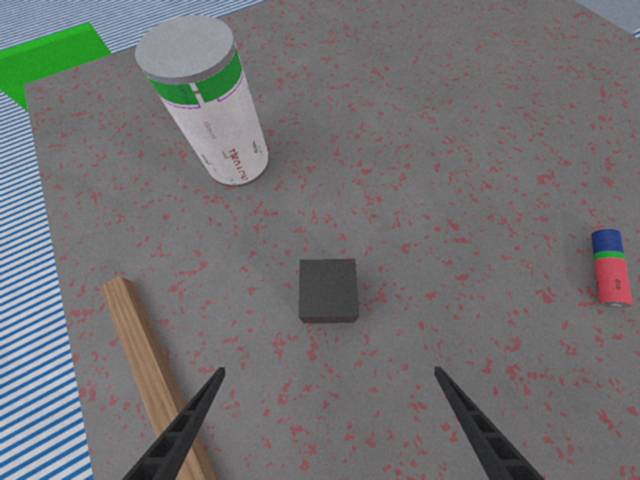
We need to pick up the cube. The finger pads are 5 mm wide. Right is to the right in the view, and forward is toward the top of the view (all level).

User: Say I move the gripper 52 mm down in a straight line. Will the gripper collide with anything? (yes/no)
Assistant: no
